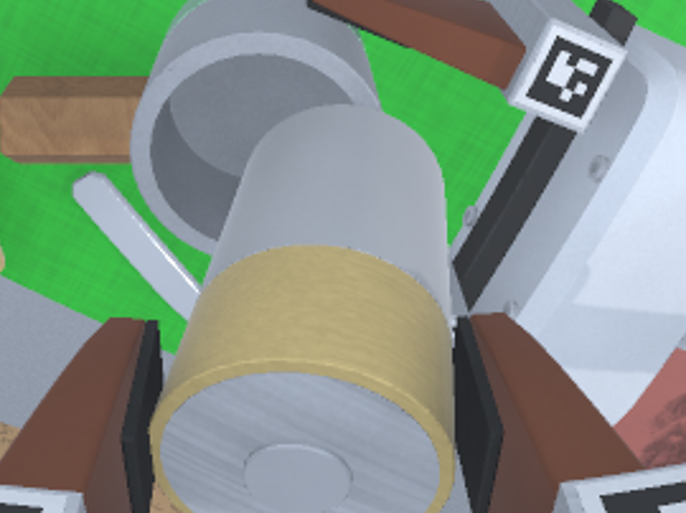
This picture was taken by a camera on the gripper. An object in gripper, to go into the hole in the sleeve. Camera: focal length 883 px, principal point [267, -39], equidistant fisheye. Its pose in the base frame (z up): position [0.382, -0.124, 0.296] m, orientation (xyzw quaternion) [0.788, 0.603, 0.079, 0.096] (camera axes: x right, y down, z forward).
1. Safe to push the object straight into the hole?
No. Tilt the object's tail end 8° right, pivoting on its tip. Shift the object 13.4 mm left and 6.7 mm to the near side. Then push it straight in.
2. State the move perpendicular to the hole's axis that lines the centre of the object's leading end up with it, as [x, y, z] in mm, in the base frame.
[-9.2, -11.8, -0.4]
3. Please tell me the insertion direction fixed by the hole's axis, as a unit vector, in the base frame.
[0.02, 0.02, -1.00]
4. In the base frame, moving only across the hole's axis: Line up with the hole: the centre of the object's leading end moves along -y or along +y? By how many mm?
-y, 11.8 mm
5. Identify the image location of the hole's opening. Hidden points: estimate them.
[259, 156]
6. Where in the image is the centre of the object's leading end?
[343, 194]
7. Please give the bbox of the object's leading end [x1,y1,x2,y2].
[244, 103, 444, 276]
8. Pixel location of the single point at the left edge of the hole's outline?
[150, 160]
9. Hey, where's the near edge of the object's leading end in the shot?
[340, 103]
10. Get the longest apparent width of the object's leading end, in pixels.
201 px
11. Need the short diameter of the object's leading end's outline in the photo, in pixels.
171 px
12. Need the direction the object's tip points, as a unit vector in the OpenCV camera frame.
[0.15, -0.26, 0.95]
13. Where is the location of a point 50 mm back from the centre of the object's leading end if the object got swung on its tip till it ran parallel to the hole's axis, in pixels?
[371, 398]
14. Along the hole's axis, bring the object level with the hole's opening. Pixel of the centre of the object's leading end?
[342, 188]
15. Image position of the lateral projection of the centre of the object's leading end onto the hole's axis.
[258, 162]
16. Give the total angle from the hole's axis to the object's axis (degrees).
8°
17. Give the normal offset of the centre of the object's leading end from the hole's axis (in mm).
15.0 mm
